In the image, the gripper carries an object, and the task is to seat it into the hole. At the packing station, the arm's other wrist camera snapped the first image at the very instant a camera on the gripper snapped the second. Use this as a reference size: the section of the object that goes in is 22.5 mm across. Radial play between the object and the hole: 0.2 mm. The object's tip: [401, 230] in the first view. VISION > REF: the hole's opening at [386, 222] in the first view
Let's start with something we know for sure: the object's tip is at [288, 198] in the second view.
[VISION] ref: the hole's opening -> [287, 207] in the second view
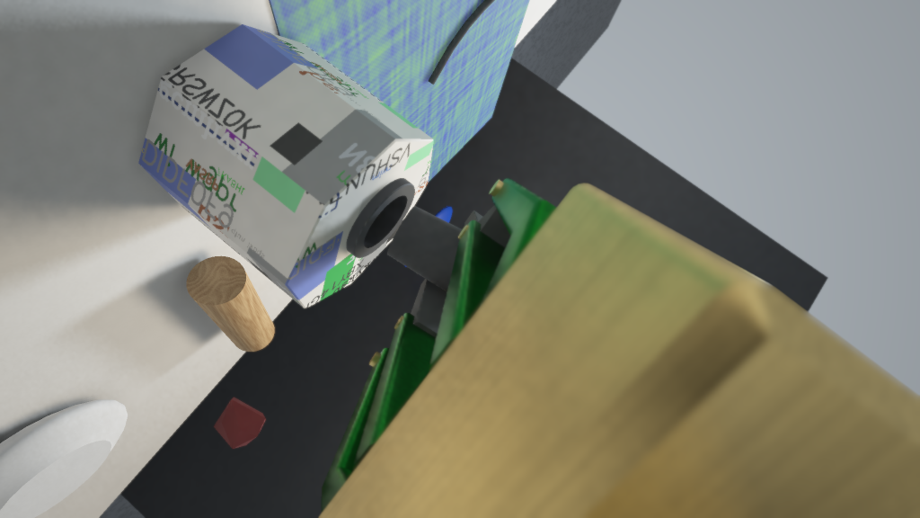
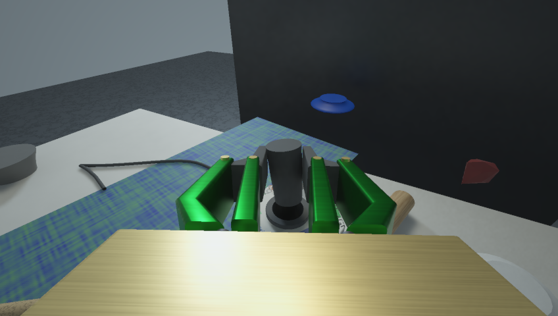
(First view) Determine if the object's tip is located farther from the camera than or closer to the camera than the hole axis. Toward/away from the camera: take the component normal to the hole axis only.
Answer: Farther

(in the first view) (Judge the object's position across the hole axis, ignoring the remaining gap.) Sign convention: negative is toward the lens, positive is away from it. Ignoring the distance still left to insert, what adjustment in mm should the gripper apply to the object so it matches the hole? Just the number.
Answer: -5

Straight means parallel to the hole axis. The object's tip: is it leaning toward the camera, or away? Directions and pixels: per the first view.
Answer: toward

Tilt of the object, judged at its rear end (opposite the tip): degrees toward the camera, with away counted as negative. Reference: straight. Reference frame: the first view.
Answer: -8°

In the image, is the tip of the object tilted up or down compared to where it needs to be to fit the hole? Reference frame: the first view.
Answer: down

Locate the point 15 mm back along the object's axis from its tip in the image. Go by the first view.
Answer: [437, 250]

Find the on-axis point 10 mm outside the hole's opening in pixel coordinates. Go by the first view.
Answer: [408, 239]

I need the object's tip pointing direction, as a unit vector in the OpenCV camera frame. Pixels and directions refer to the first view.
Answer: [-0.87, -0.49, -0.03]

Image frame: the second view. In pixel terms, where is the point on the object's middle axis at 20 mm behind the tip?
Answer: [286, 174]

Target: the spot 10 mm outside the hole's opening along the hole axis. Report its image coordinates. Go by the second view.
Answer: [288, 198]

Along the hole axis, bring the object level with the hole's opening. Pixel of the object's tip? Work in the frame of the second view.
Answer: [288, 203]

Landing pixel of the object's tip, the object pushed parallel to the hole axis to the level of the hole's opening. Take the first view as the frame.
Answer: [391, 222]
